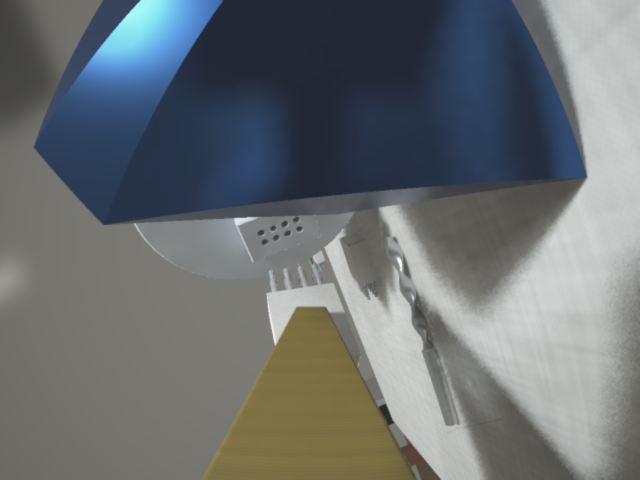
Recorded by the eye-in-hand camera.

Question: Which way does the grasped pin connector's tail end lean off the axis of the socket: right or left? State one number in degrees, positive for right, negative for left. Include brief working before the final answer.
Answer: Tip at (293, 274)
10 mm back along its center line: (301, 304)
If it were straight, that would be at (305, 303)
The difference has a component of 3.7 px left
At about 4.45 px/mm, that's 3.7 / 4.45 = 0.8 mm
Its tail end leans asin(0.8 / 10) = 5° that way, so its tip points right
Final answer: -5

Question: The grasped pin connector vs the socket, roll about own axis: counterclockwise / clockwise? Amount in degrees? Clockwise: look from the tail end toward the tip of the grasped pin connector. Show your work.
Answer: Across its tip, its midline runs from (269, 277) to (316, 270)
Matched to the socket, that would run from (270, 281) to (315, 266)
So it's rolled about 13° clockwise
Final answer: 13° clockwise

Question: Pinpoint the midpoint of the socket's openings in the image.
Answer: (280, 231)

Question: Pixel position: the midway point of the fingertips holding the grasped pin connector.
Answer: (311, 330)

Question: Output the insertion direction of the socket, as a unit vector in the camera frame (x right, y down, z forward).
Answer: [-0.32, -0.58, 0.75]

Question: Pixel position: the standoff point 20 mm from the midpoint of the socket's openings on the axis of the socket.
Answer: (300, 278)

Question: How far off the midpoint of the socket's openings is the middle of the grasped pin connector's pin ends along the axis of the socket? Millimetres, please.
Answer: 17.8 mm

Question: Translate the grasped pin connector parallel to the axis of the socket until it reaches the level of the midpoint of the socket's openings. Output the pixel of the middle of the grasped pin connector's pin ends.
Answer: (276, 232)
